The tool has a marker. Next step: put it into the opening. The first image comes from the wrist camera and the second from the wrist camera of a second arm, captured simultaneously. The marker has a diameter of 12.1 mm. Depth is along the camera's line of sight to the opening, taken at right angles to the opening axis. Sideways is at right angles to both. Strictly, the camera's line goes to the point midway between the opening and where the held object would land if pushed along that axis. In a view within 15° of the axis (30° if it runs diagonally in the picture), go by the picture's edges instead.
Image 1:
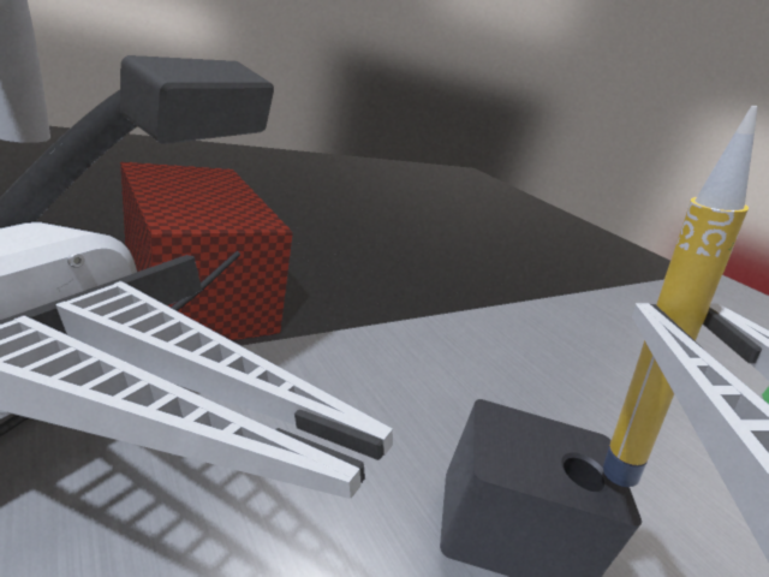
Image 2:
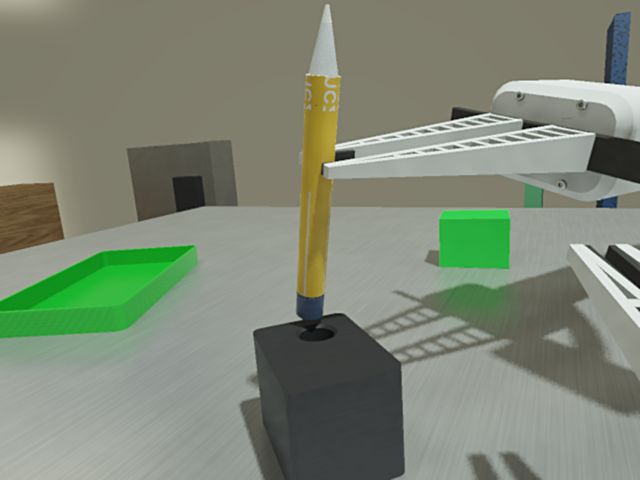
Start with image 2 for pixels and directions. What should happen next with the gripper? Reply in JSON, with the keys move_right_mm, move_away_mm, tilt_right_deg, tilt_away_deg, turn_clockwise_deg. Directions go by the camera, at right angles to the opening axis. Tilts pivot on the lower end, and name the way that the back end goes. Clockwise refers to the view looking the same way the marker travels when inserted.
{"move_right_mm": 2.4, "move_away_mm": -10.6, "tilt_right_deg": -7, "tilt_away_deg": 11, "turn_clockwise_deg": 0}
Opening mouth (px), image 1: (585, 471)
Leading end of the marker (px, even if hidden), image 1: (620, 474)
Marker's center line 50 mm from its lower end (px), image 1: (662, 360)
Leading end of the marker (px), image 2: (309, 314)
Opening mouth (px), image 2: (316, 332)
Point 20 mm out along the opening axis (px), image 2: (312, 286)
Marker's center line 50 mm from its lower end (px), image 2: (315, 205)
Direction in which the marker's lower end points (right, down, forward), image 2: [-0.06, 0.92, 0.39]
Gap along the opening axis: 4.0 mm
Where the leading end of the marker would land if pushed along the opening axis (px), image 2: (310, 322)
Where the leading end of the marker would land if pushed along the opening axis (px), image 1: (615, 481)
